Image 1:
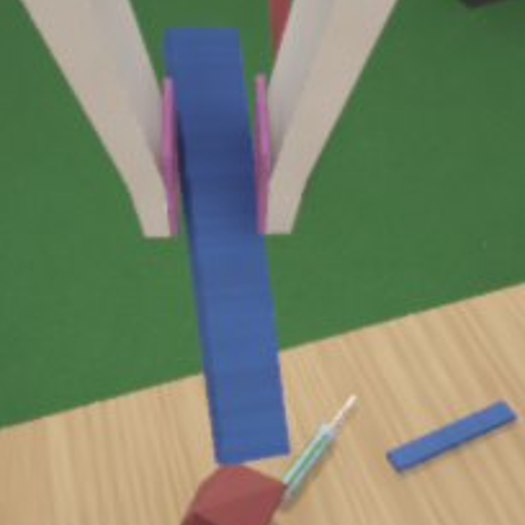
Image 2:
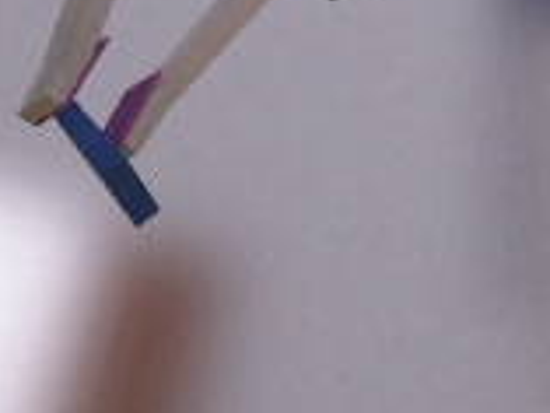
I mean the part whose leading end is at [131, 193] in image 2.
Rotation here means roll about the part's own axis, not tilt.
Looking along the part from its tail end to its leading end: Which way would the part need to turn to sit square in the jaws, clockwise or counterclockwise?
Clockwise
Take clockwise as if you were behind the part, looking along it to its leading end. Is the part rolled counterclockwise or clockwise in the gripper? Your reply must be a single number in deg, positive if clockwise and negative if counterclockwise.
-21
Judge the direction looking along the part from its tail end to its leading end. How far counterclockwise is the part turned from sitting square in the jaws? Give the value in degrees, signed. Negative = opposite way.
+21
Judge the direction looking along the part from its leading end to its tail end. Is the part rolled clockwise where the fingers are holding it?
Yes
